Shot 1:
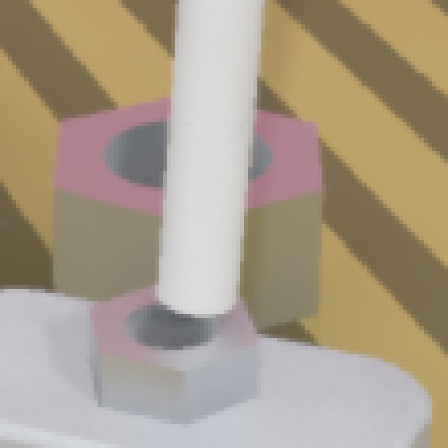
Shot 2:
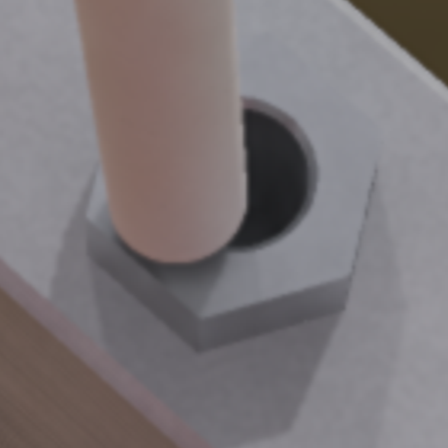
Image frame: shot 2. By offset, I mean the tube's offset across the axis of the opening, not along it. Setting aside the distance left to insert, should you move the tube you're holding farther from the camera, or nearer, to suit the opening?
Farther
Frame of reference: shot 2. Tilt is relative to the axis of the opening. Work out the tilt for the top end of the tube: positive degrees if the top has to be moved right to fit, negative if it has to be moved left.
+3.6°
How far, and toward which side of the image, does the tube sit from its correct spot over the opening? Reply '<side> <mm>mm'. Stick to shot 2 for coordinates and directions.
left 3.5mm
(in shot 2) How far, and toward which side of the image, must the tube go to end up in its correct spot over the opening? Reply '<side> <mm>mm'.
right 3.5mm
